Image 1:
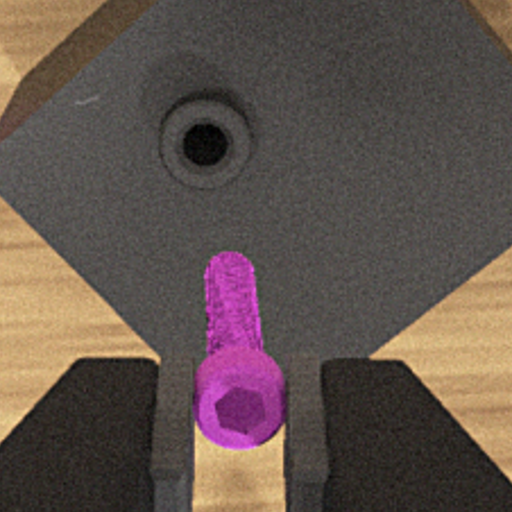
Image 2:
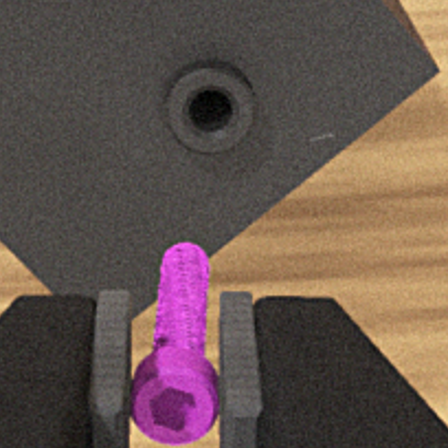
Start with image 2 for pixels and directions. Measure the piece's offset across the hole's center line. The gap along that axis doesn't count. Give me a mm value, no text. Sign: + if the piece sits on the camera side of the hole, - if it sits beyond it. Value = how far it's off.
-0.9

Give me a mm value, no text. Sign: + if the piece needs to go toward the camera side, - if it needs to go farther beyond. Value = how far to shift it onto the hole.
0.9

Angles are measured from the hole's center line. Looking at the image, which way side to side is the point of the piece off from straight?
Right

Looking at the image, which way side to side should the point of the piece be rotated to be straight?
Left

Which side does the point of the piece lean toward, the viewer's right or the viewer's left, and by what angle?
The viewer's right, 2°

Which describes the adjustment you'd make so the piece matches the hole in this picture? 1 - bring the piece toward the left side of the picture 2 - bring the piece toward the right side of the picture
2

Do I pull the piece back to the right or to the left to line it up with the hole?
right

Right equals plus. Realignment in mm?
2.9 mm
